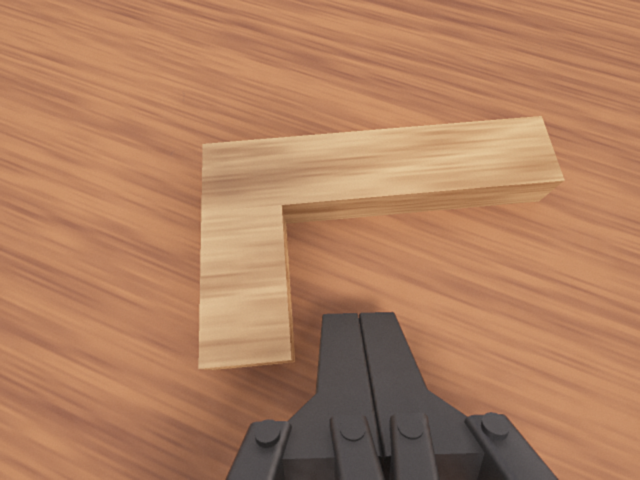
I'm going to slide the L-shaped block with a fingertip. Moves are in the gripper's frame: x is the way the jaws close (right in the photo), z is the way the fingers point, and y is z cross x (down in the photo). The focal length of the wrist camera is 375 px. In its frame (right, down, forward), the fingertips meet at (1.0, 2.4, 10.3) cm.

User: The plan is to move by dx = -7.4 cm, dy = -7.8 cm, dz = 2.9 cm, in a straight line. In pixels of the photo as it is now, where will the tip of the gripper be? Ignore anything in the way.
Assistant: (57, 16)

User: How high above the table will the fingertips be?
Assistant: 4.7 cm

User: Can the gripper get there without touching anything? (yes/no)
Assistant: no
